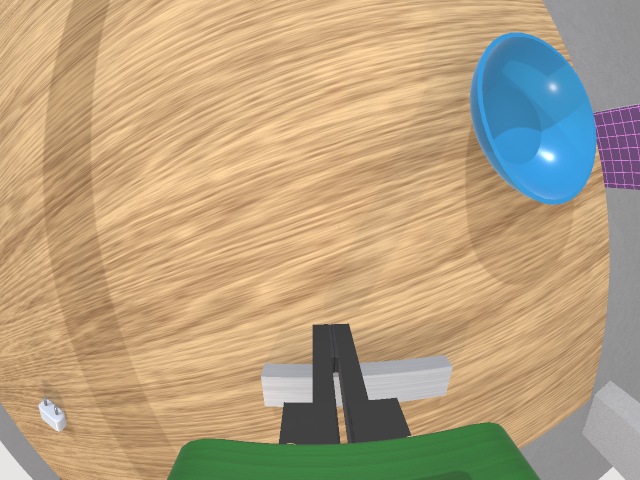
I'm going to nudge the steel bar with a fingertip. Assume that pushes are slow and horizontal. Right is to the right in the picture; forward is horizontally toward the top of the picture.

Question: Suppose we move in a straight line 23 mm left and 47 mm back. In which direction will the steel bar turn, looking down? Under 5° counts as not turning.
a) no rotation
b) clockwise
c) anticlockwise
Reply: c
